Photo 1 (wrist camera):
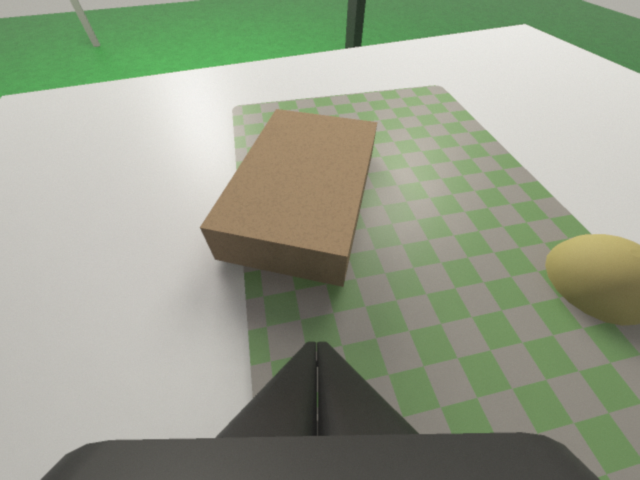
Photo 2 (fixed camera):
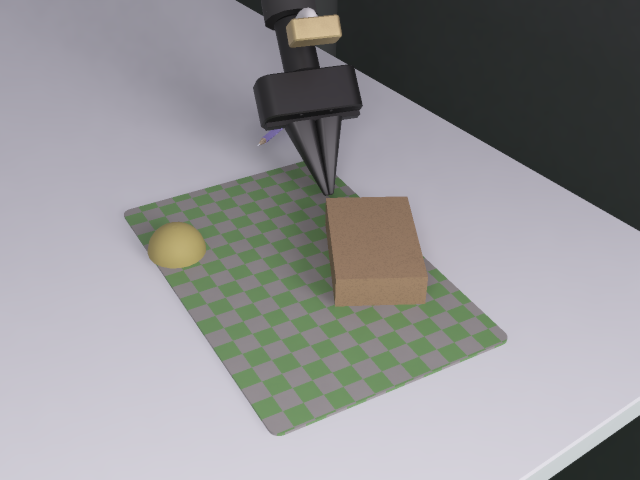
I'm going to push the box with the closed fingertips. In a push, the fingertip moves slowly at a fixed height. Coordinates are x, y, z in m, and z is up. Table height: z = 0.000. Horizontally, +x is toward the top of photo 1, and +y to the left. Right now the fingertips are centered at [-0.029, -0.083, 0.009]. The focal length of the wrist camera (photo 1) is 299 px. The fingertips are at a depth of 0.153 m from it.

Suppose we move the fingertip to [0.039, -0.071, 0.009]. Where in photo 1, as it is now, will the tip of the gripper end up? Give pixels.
[299, 240]

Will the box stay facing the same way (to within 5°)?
Yes

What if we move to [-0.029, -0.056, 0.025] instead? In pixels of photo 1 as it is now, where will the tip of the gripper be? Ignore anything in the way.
[259, 333]
